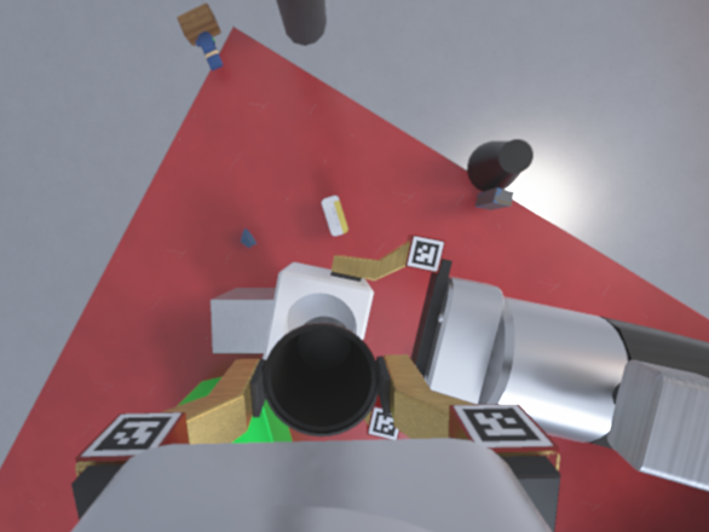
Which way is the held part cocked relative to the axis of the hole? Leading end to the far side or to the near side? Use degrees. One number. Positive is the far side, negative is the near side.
0

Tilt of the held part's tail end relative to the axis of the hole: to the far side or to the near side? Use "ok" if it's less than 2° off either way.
ok

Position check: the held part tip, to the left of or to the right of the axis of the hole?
right

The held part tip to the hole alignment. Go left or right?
left

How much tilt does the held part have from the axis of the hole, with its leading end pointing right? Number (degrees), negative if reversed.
0

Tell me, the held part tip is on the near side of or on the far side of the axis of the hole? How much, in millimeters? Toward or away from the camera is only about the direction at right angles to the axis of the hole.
far side, 0.9 mm
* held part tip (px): [324, 343]
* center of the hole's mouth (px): [319, 329]
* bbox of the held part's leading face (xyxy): [295, 316, 352, 371]
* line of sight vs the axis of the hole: 15°
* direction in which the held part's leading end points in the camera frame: [0.02, -0.11, 0.99]
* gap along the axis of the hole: 19.7 mm
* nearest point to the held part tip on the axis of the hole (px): [318, 341]
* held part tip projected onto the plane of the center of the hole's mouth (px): [325, 331]
